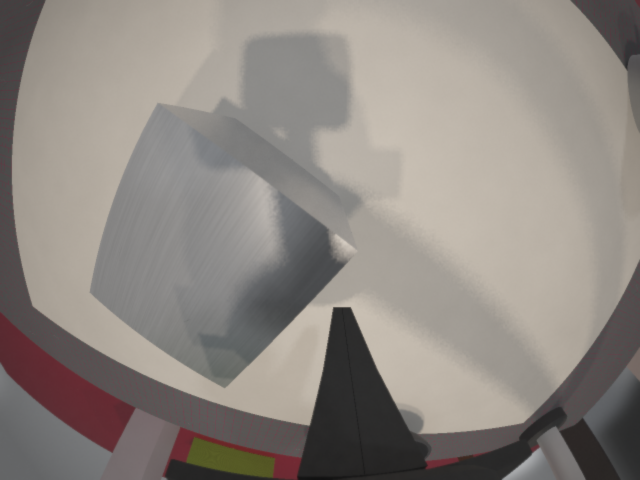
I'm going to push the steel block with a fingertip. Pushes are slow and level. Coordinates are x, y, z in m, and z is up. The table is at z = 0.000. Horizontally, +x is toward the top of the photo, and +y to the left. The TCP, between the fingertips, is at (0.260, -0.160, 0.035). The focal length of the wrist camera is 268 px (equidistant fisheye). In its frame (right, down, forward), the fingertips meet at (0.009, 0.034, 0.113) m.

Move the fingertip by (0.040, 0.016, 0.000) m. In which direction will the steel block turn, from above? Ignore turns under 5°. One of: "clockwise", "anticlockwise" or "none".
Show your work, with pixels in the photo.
The push goes from (340, 319) to (302, 232).
In the photo, it goes mostly up.
The center of mass is at (222, 237).
The push's line passes right of the center of mass.
Pushing up, right of the center of mass, turns it counterclockwise.
Answer: anticlockwise

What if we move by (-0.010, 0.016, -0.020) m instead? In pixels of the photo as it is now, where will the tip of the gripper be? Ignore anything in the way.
(306, 311)

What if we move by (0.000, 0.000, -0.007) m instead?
(339, 310)
